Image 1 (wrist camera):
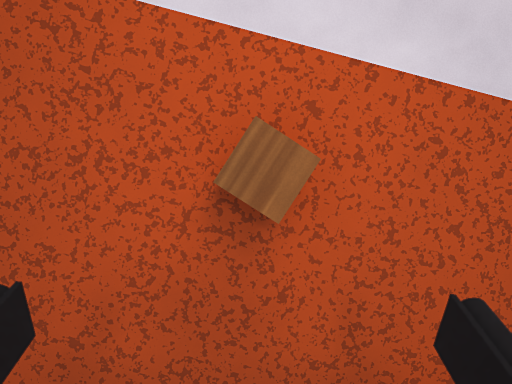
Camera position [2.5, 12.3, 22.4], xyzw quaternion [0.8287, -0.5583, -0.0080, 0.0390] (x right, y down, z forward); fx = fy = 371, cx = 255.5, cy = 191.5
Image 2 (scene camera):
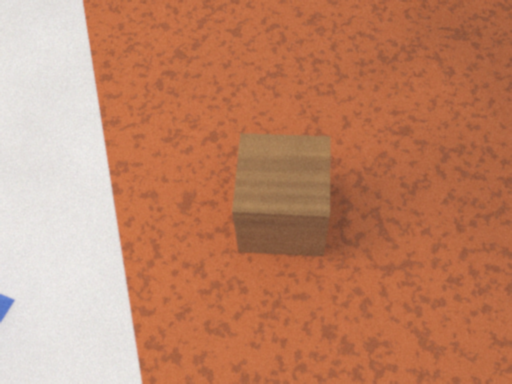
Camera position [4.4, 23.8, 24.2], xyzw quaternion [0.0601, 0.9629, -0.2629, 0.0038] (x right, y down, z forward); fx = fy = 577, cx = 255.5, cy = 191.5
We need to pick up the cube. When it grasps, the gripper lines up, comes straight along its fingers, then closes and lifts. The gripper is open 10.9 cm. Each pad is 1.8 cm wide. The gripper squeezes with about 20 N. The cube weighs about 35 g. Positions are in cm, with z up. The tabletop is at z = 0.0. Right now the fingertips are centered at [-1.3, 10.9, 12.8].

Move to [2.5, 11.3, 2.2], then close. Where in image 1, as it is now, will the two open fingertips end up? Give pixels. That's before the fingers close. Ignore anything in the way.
[161, 166] and [361, 174]

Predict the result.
It's held firmly, and lifts cleanly.

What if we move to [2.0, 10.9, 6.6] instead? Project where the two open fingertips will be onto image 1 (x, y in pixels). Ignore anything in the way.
[141, 182] and [397, 192]

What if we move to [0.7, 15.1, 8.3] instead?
[9, 175] and [300, 186]

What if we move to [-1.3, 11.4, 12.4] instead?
[22, 299] and [418, 310]

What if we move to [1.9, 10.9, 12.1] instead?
[83, 193] and [474, 207]
